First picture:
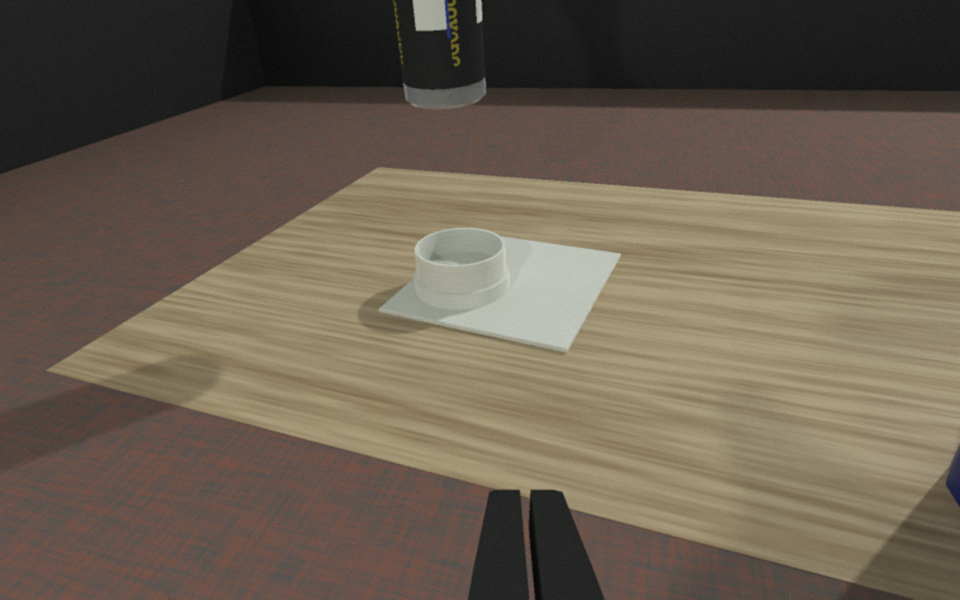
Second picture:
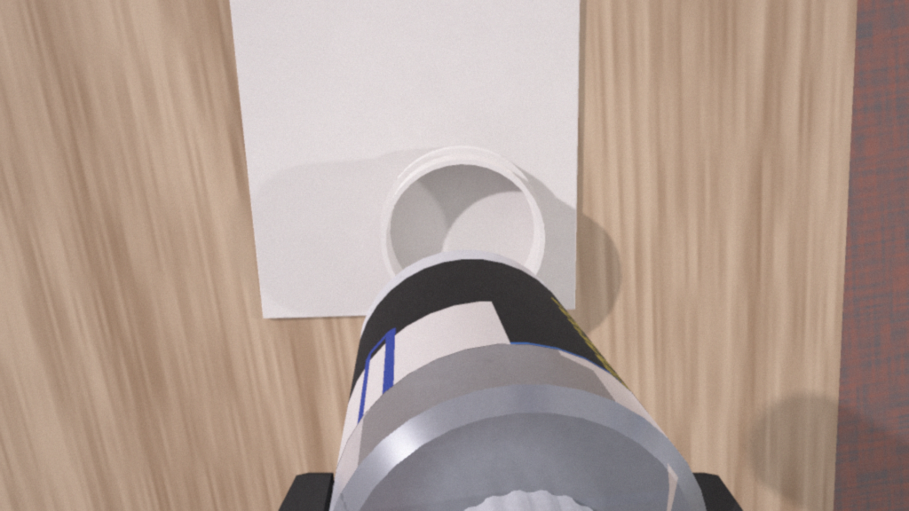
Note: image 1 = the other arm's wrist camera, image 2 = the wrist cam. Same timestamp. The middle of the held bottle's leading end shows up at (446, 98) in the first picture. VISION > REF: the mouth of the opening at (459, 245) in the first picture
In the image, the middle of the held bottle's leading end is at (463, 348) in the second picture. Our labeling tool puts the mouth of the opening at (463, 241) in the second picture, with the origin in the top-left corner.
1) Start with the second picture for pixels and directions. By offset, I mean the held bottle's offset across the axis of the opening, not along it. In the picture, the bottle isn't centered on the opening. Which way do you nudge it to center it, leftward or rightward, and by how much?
Rightward, 1.3 mm

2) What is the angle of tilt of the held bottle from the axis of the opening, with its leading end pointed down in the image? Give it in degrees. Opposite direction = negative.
1

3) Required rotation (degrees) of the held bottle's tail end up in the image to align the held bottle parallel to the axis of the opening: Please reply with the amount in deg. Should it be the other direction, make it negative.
-1

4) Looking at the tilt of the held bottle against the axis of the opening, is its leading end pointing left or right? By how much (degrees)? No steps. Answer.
left, 4°

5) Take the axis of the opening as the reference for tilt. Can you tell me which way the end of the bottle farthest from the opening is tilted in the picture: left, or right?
Right

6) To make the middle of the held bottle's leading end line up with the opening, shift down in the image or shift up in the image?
up

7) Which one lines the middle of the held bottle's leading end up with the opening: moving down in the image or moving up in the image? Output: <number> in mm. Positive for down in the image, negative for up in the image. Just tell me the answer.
-3.1
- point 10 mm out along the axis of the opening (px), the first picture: (458, 229)
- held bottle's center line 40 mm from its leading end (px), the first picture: (438, 12)
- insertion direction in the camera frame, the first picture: [0.05, 0.87, 0.49]
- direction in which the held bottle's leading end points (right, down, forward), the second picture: [-0.08, -0.22, 0.97]
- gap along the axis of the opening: 81.2 mm
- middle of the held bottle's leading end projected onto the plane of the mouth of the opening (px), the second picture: (458, 251)
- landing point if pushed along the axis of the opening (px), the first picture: (456, 244)

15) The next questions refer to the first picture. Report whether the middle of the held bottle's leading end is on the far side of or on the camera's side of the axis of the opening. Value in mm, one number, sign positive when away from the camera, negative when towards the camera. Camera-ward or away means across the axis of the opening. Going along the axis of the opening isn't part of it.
2.7

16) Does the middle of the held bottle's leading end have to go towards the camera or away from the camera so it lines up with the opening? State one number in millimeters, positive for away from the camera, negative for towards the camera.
-2.7

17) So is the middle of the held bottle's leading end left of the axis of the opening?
yes

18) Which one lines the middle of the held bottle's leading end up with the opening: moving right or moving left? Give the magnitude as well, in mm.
right, 2.0 mm
